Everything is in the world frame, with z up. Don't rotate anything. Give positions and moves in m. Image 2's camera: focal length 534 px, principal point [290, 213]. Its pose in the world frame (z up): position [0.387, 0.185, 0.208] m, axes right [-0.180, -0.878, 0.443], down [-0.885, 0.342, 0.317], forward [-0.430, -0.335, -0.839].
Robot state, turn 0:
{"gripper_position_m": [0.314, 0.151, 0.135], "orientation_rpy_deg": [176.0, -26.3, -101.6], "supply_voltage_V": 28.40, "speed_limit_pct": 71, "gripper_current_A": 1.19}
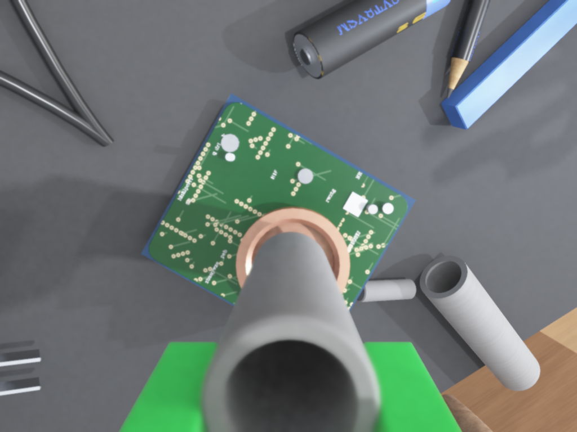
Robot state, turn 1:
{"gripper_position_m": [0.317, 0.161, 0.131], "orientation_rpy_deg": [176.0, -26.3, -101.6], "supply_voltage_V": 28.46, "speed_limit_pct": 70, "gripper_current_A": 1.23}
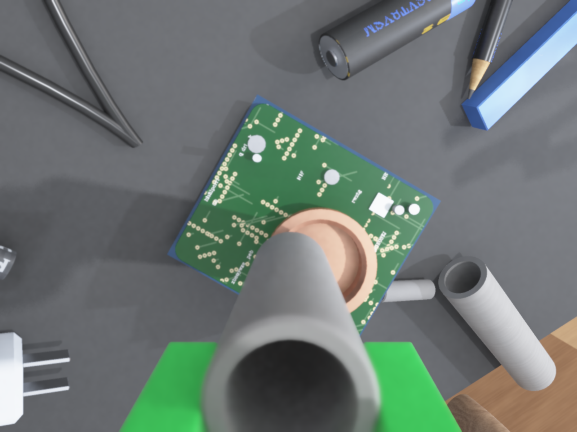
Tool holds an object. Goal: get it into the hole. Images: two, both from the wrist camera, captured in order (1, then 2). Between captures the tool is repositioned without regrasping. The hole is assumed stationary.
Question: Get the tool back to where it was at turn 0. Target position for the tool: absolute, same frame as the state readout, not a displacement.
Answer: [0.314, 0.151, 0.135]

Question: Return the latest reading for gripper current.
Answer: 1.23 A
